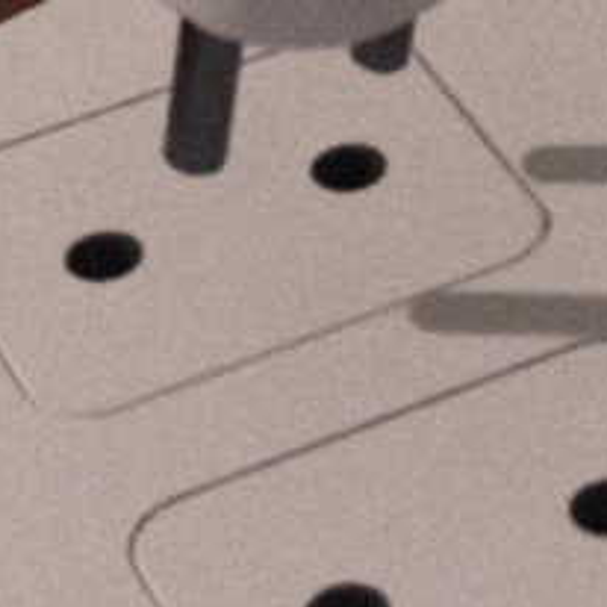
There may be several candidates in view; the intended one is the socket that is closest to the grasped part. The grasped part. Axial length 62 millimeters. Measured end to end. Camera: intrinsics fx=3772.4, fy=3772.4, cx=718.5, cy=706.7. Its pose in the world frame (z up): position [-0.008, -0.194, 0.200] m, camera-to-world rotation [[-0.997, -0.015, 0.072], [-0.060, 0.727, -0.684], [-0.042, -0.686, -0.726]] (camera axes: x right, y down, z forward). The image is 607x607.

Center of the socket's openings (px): [227, 211]
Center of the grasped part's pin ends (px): [288, 109]
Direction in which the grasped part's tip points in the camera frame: [-0.21, 0.70, 0.69]
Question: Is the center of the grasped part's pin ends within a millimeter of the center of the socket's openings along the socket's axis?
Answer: No
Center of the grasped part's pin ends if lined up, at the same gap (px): [207, 93]
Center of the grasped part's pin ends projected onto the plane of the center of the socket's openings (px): [306, 227]
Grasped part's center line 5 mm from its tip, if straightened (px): [279, 50]
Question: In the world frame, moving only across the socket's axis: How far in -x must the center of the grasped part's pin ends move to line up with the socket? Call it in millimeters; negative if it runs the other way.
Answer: -5.9
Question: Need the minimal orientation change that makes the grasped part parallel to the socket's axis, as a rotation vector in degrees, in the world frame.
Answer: [-3, 14, 0]
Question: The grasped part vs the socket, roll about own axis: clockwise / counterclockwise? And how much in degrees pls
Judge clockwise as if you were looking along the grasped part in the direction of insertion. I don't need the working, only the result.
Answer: 24 degrees counterclockwise
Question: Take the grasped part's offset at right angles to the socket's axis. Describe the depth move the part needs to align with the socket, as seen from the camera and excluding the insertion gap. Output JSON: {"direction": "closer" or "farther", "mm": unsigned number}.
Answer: {"direction": "farther", "mm": 3.2}
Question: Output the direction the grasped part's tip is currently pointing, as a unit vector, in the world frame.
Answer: [0.25, 0.05, -0.97]
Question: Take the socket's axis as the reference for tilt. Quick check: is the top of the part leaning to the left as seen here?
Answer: No.
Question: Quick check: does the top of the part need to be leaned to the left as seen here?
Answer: Yes.
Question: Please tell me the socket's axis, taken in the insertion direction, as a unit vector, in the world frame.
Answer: [0.00, 0.00, -1.00]
